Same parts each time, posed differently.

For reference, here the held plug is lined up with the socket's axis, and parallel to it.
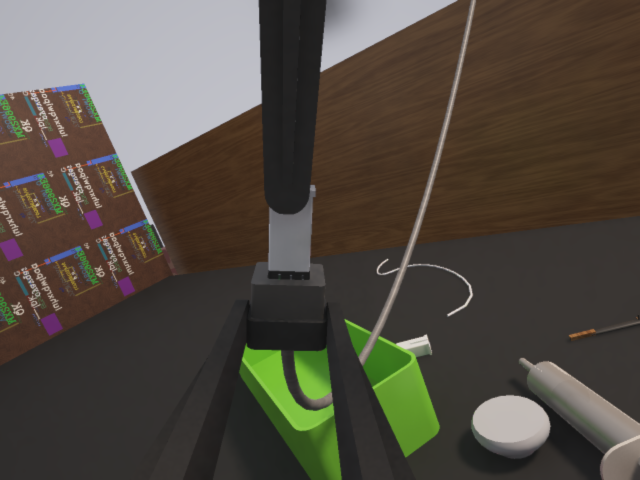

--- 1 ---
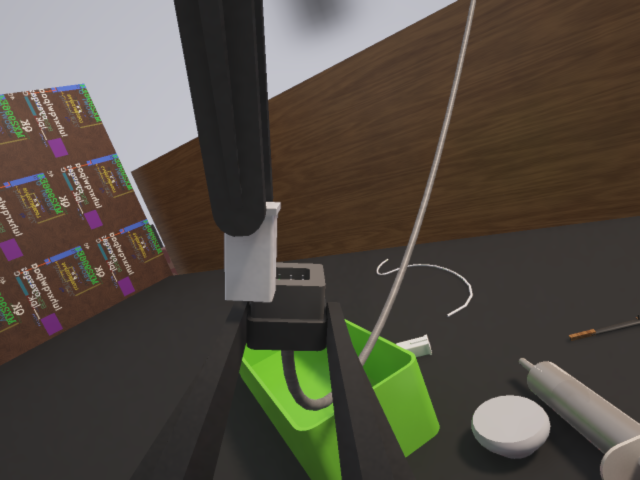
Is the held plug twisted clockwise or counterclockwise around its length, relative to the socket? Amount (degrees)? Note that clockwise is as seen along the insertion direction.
3 degrees clockwise
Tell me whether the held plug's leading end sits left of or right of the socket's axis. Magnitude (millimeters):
12.4 mm left
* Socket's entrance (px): (289, 273)
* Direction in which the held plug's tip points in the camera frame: [-0.05, 0.97, 0.24]
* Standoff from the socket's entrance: 0.4 mm

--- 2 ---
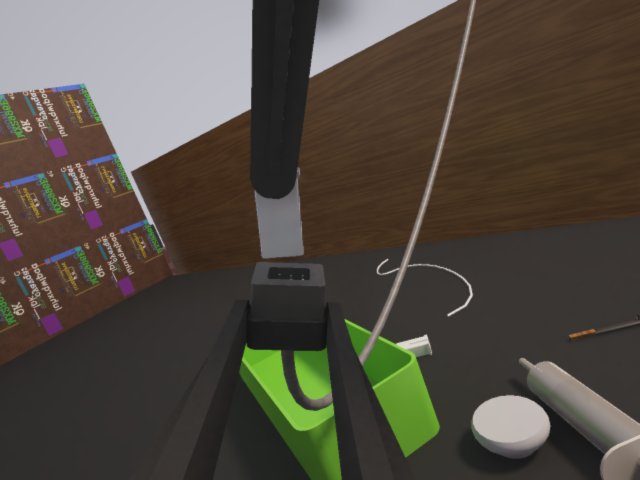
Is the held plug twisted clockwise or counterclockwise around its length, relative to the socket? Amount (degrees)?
0 degrees
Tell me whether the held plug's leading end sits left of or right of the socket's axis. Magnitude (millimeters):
2.3 mm left
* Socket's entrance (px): (289, 273)
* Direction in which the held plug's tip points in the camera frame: [0.06, 0.95, 0.30]
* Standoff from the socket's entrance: 7.9 mm

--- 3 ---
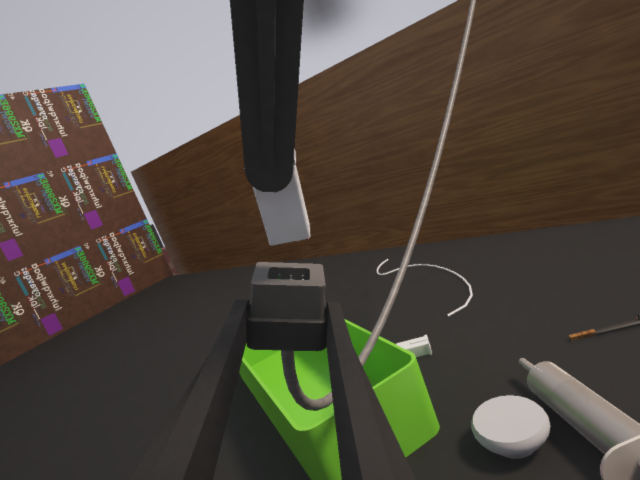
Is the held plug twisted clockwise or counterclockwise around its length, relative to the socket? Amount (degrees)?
0 degrees
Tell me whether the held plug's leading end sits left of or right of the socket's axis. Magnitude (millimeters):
0.1 mm left
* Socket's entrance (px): (289, 273)
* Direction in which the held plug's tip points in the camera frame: [0.19, 0.84, 0.51]
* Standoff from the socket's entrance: 14.4 mm

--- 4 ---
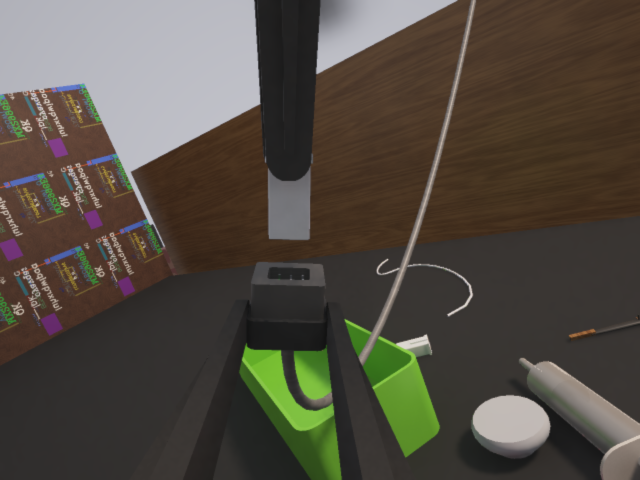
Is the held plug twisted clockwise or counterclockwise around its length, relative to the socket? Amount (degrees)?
0 degrees
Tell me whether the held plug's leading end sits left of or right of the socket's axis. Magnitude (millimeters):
0.3 mm left
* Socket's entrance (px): (289, 273)
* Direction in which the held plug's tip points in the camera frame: [-0.02, 0.96, 0.29]
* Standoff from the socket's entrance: 12.8 mm

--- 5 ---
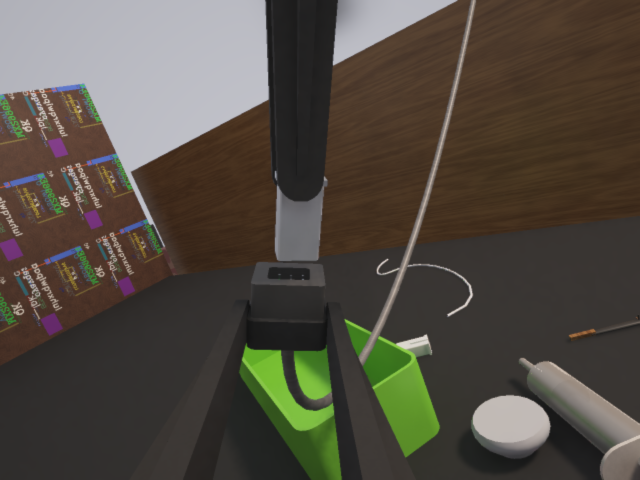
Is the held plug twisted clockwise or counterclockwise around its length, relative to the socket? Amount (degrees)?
9 degrees counterclockwise
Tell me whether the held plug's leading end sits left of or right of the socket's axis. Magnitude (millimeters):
2.2 mm right
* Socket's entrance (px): (289, 273)
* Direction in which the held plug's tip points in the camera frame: [-0.07, 0.93, 0.37]
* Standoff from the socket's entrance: 7.1 mm
